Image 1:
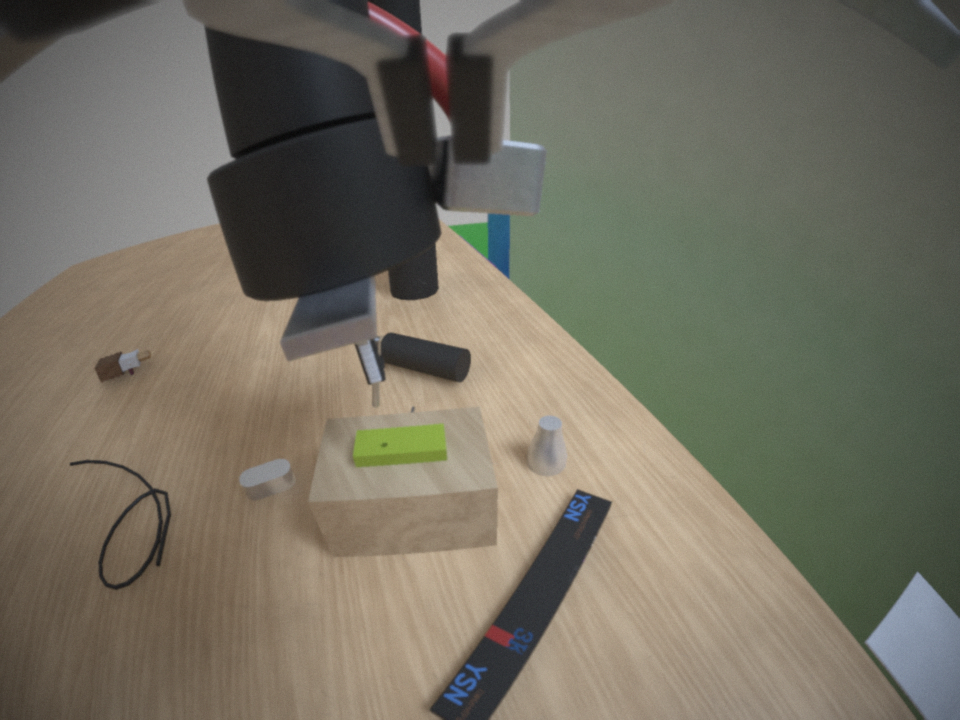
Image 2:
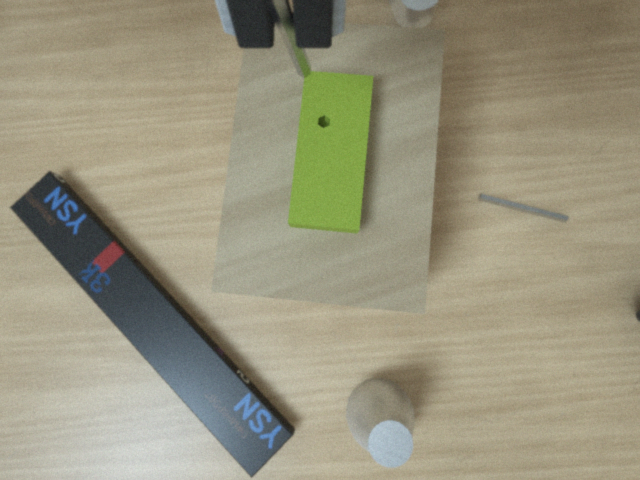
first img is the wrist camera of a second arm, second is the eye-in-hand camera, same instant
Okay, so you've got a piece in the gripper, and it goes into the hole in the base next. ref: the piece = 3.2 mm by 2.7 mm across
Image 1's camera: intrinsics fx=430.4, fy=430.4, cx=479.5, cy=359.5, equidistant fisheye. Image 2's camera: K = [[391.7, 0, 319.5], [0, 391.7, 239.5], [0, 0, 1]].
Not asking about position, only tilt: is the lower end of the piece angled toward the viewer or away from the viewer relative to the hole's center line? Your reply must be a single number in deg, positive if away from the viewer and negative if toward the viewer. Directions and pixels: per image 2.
+8
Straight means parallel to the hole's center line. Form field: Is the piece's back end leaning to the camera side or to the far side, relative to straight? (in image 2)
The back end leans 8° to the camera side.
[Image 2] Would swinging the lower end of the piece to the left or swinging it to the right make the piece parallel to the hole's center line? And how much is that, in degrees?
Left, 5 deg
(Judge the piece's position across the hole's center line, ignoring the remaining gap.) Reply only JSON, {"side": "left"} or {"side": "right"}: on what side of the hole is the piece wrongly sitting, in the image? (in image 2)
{"side": "left"}
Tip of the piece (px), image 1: (375, 406)
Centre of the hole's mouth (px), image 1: (383, 444)
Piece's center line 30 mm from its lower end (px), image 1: (376, 346)
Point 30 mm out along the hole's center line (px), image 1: (373, 392)
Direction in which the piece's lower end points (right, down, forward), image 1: [-0.15, 0.83, 0.54]
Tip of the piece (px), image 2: (304, 71)
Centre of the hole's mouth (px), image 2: (324, 121)
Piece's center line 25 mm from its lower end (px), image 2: (278, 3)
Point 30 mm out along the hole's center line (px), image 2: (320, 56)
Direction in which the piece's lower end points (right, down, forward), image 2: [0.12, -0.03, 0.99]
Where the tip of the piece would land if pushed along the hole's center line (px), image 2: (311, 121)
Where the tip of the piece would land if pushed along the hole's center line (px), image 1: (384, 449)
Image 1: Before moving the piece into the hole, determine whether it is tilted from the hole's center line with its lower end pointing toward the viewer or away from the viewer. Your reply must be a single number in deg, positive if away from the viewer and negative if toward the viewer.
+5
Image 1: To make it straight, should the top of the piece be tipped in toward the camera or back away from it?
It should be tipped 5 degrees back away from the camera.
